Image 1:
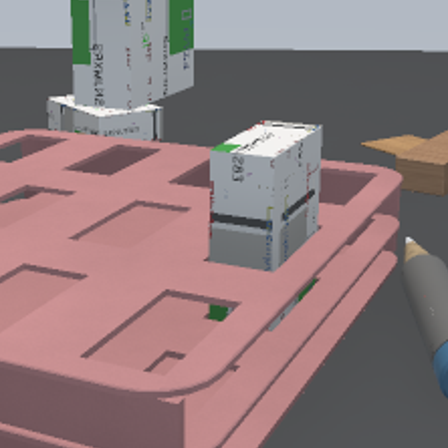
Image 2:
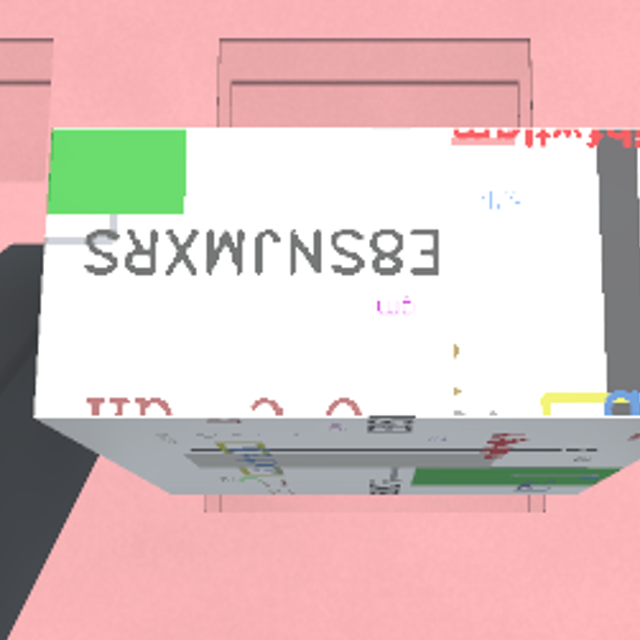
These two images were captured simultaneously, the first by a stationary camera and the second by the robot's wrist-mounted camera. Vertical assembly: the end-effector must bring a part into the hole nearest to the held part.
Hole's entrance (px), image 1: [133, 222]
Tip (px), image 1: [136, 95]
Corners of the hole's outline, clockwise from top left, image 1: [67, 238], [136, 200], [192, 207], [129, 248]
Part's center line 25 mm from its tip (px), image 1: [135, 12]
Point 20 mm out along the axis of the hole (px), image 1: [132, 162]
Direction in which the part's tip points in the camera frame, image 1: [0.01, 0.95, 0.32]
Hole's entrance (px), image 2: [374, 430]
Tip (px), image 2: [374, 404]
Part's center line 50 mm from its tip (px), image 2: [374, 314]
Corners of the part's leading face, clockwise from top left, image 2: [178, 316], [569, 316], [576, 495], [172, 495]
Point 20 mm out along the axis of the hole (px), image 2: [374, 411]
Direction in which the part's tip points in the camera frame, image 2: [0.00, 0.27, 0.96]
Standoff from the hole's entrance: 41.7 mm
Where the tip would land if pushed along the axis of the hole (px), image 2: [374, 445]
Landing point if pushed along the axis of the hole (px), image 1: [138, 223]
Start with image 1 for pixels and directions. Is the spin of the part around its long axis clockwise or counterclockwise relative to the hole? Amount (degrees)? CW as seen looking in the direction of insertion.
0.0°
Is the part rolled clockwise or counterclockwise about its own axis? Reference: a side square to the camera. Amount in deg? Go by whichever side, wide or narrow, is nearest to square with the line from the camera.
Clockwise, 28.0°
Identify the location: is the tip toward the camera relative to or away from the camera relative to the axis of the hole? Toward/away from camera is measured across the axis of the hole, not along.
Toward
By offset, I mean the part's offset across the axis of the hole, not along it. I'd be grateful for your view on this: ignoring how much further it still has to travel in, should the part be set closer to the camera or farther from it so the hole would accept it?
farther
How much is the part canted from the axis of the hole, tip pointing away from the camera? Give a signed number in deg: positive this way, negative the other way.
0.0
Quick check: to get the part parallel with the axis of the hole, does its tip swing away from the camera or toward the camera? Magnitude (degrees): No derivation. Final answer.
0.0°
